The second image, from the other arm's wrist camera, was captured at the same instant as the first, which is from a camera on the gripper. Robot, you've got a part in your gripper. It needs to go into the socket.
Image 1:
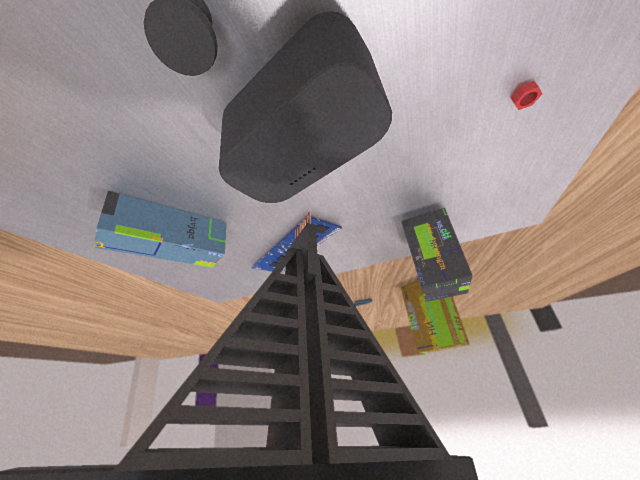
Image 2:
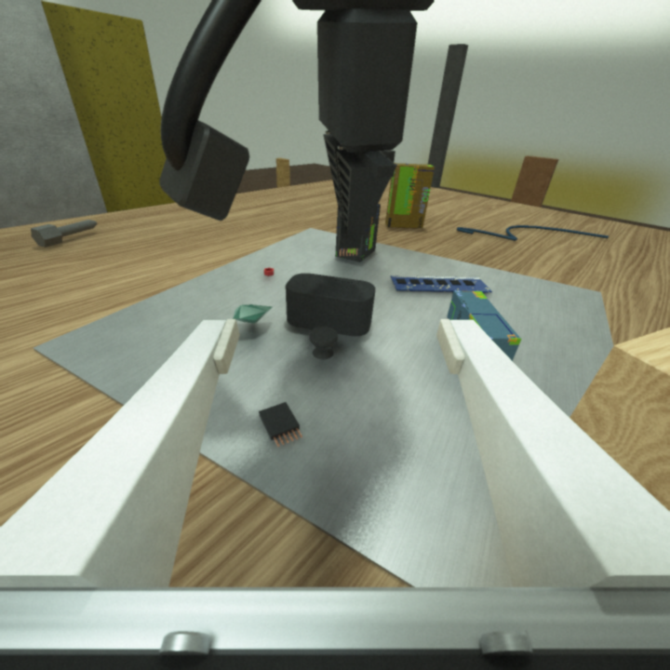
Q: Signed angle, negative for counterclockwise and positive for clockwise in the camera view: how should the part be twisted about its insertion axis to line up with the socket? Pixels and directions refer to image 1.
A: 26°
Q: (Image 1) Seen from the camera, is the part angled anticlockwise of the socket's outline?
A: Yes
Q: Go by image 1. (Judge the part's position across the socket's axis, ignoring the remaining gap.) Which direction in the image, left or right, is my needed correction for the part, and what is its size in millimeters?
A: Right, 2 mm
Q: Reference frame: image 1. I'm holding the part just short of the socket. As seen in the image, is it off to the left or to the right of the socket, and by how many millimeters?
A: To the left, 2 mm
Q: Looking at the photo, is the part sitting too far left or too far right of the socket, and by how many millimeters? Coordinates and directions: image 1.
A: Too far left, 2 mm
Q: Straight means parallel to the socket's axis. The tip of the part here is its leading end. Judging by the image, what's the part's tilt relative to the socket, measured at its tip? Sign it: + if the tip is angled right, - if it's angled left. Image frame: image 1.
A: 5°
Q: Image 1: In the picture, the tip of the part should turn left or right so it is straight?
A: left
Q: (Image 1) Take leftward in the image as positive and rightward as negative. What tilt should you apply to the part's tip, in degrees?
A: 5°
